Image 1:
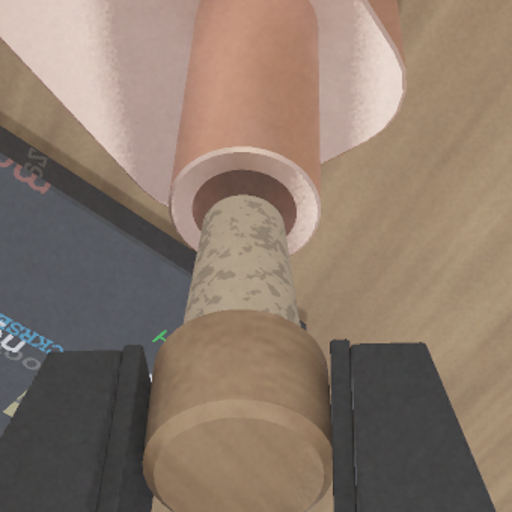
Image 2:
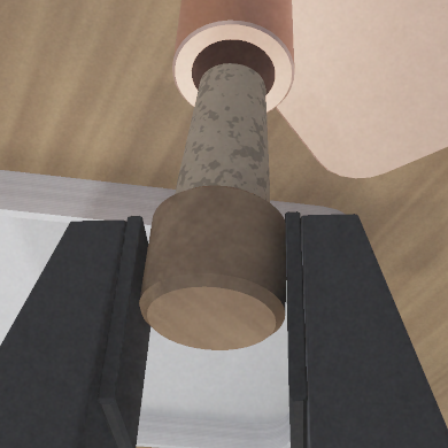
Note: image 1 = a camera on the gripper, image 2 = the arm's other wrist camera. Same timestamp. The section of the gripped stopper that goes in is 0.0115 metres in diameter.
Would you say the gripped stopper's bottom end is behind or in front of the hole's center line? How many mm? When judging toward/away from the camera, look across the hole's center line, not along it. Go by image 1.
0.0 mm
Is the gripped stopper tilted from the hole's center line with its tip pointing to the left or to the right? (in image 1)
left
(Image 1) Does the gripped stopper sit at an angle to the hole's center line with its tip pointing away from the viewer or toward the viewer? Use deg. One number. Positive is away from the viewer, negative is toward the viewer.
+6.1
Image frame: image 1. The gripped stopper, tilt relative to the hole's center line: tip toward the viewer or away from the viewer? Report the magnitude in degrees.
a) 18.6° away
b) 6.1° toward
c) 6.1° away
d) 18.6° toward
c
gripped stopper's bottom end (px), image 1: (243, 230)
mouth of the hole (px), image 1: (244, 212)
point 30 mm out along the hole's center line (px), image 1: (230, 420)
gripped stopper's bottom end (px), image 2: (232, 88)
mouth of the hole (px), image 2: (233, 74)
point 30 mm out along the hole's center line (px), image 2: (225, 235)
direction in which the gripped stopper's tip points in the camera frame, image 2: [0.04, -0.81, 0.59]
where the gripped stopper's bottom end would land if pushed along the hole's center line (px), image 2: (233, 74)
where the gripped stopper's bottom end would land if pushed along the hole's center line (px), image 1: (244, 212)
